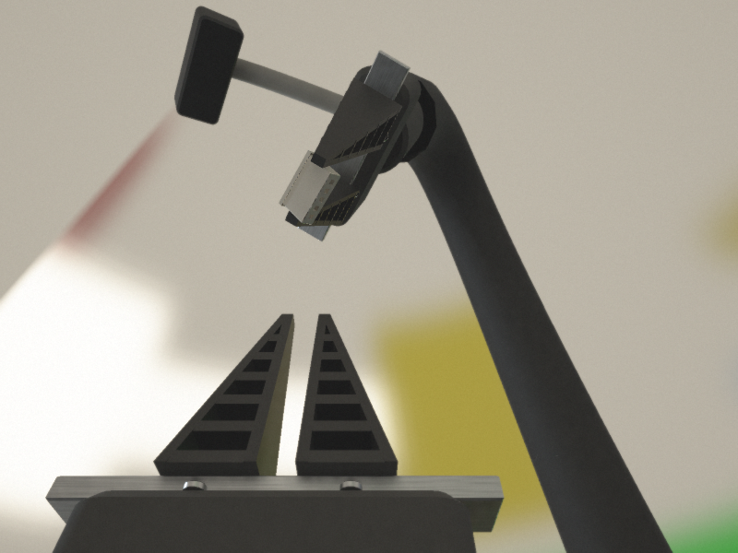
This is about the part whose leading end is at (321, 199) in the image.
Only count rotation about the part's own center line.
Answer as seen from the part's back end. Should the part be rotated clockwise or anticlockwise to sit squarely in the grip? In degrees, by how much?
Clockwise, 10.1 deg
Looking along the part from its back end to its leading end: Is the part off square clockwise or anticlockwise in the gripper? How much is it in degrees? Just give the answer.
Anticlockwise, 10.1 deg
